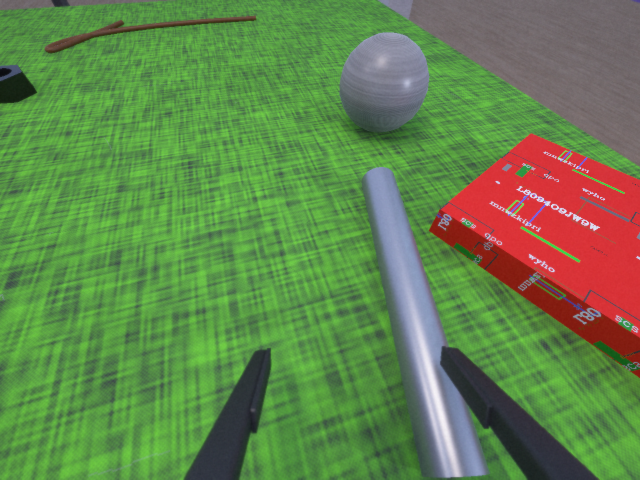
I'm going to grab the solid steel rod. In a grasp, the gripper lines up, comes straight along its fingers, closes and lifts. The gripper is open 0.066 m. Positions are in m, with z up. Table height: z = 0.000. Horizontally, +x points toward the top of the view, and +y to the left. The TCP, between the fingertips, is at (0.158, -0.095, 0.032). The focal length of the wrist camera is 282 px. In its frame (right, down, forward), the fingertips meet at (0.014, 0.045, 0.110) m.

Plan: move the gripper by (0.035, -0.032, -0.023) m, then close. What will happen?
It's held firmly, and lifts cleanly.

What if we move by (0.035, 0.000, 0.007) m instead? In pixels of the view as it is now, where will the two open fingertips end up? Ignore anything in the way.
(277, 269) and (425, 268)

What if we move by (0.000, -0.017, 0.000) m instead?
(315, 357) and (483, 355)

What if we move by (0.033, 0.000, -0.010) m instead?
(281, 291) and (415, 290)
